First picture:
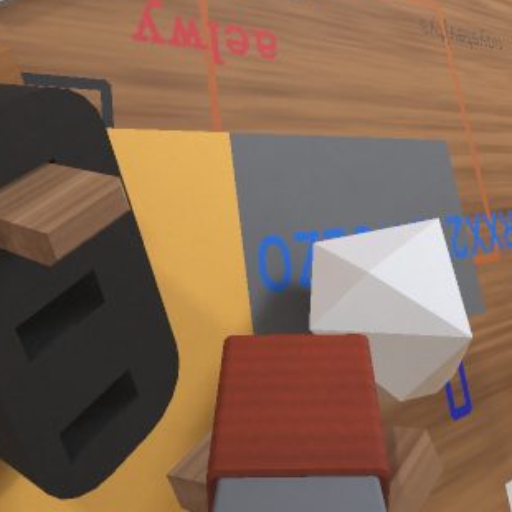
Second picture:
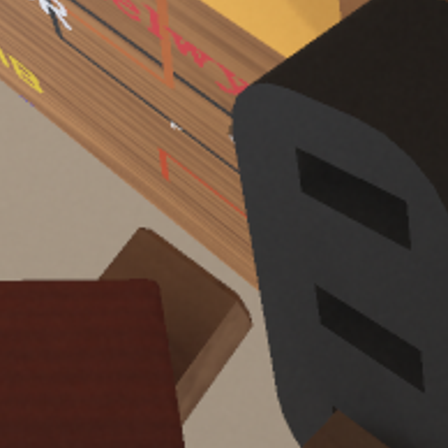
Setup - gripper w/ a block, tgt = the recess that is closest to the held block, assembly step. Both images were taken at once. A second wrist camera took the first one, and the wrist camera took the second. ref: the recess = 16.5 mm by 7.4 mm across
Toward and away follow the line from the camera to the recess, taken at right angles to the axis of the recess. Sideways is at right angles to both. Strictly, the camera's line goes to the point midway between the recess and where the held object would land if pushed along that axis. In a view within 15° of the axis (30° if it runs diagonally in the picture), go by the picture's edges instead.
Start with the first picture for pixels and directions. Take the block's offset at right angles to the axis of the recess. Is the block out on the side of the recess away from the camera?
Yes
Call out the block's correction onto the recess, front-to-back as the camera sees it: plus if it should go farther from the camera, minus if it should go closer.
-4 mm
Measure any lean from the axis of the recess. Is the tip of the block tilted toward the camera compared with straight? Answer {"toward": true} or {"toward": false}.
{"toward": false}
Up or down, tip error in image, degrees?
Down 9°
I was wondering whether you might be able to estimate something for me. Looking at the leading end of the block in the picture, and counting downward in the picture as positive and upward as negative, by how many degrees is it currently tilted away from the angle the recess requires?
+9°
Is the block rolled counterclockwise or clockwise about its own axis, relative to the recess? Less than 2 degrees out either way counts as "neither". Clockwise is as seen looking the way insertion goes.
clockwise
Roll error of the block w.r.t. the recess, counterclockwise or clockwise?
clockwise
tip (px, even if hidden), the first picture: [203, 457]
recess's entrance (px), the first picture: [101, 414]
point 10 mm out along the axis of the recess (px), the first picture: [135, 434]
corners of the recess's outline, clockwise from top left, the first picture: [58, 434], [129, 367], [139, 397], [71, 465]
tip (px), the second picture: [198, 268]
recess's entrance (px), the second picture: [350, 196]
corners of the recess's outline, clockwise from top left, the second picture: [294, 146], [406, 201], [411, 251], [301, 191]
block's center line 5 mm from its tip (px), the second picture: [171, 304]
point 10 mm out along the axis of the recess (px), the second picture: [299, 241]
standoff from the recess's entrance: 23 mm
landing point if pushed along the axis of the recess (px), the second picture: [323, 165]
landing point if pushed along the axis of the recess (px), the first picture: [120, 411]
